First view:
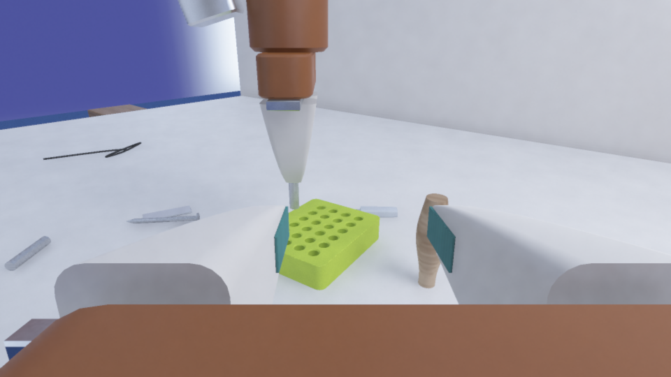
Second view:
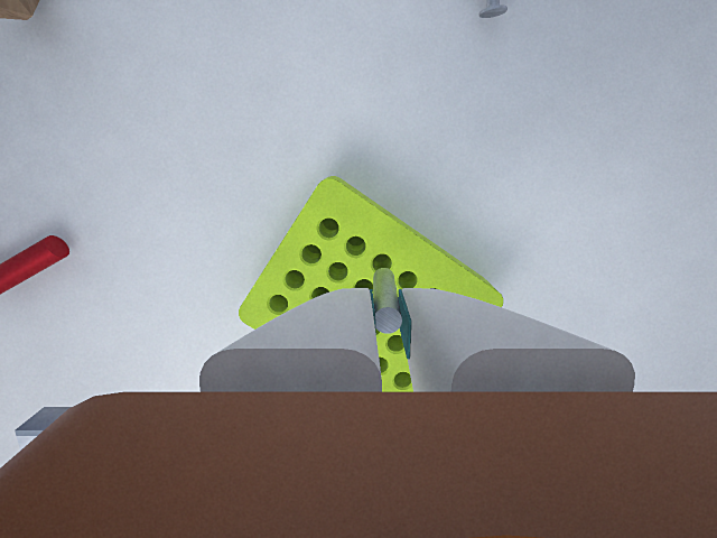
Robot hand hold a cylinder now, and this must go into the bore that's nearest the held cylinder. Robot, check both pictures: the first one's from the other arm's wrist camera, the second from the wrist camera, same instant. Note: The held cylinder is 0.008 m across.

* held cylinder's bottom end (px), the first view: [294, 207]
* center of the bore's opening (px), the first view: [294, 224]
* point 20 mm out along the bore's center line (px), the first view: [293, 202]
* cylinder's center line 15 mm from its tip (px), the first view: [293, 190]
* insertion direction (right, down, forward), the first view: [0.00, 0.92, 0.38]
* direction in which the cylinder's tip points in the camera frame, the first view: [0.00, 0.91, 0.41]
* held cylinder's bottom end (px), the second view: [383, 277]
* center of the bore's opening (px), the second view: [382, 263]
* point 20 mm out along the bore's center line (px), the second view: [385, 278]
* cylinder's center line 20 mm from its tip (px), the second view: [385, 296]
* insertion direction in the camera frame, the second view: [0.00, -0.28, 0.96]
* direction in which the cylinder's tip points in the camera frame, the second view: [0.04, -0.28, 0.96]
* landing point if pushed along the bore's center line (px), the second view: [381, 266]
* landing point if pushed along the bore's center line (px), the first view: [295, 224]
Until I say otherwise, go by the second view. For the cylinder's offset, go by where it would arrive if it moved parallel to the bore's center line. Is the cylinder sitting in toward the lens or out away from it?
out
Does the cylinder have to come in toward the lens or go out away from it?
in
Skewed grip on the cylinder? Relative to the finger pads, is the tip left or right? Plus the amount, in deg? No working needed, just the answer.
2.0° right
